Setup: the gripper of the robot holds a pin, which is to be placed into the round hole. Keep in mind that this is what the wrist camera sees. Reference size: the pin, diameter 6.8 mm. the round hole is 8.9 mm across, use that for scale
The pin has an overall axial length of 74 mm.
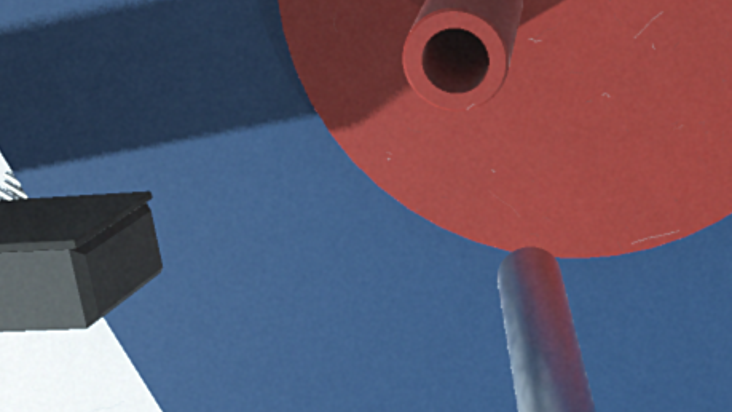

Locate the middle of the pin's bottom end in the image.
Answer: [529, 275]
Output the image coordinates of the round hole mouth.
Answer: [455, 61]
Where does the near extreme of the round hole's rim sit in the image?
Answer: [462, 28]
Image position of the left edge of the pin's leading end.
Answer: [498, 270]
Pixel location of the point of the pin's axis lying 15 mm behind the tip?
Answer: [542, 343]
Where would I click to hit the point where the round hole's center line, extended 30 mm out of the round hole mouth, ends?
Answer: [429, 133]
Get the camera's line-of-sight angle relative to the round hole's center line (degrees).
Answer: 17
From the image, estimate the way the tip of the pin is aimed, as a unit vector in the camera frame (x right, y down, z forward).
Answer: [-0.10, -0.40, 0.91]
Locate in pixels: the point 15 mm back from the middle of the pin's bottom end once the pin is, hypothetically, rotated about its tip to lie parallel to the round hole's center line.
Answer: [521, 338]
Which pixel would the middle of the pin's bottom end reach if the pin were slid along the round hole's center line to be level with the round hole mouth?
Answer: [544, 145]
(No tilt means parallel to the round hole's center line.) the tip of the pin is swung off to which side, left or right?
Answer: left
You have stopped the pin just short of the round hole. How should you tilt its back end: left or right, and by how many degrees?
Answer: Left, 8°
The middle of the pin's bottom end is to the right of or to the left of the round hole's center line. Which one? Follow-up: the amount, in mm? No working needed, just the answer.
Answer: 14 mm right
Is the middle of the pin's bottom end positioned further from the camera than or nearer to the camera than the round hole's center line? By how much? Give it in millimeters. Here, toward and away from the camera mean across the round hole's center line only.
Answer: 9 mm further
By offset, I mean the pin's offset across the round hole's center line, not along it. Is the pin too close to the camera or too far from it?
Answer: Too far
